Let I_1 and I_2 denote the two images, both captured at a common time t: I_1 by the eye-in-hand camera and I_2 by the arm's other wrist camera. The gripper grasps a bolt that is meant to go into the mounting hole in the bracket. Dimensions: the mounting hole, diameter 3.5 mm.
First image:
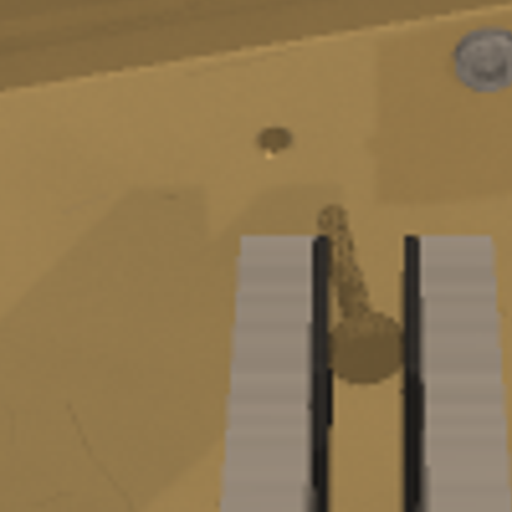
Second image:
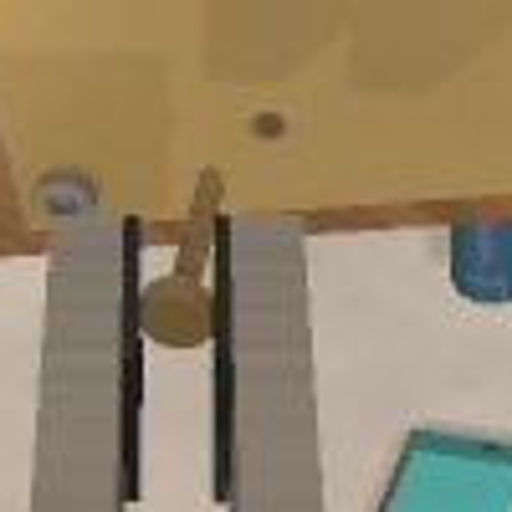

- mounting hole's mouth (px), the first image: [275, 143]
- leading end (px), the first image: [330, 214]
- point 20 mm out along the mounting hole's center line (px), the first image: [280, 280]
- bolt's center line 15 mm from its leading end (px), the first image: [358, 320]
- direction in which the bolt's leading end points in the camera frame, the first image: [-0.18, -0.67, 0.72]
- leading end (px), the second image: [213, 176]
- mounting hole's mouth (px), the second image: [268, 129]
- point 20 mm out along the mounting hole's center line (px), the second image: [263, 267]
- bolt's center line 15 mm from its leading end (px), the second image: [184, 284]
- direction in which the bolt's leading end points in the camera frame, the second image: [0.20, -0.69, 0.70]
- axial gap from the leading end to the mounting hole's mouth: 9.3 mm
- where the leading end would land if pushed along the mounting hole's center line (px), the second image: [218, 114]
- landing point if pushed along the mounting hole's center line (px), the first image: [325, 153]
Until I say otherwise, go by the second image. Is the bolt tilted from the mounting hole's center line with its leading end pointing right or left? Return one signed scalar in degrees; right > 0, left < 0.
8
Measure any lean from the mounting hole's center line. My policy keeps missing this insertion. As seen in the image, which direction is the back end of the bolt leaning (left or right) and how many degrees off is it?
Left, 8 degrees
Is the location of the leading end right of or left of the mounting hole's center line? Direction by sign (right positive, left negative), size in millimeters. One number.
-5.3
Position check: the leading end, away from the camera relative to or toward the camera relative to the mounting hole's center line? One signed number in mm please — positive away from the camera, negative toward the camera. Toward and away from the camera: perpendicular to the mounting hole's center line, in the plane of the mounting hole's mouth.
-1.6
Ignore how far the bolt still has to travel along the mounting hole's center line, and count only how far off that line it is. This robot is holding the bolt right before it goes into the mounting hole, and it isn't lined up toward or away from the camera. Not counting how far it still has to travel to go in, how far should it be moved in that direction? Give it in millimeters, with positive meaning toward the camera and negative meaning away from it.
-1.6 mm
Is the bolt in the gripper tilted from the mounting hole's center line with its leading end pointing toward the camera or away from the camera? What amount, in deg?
0°
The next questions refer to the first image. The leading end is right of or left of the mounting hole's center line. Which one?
right
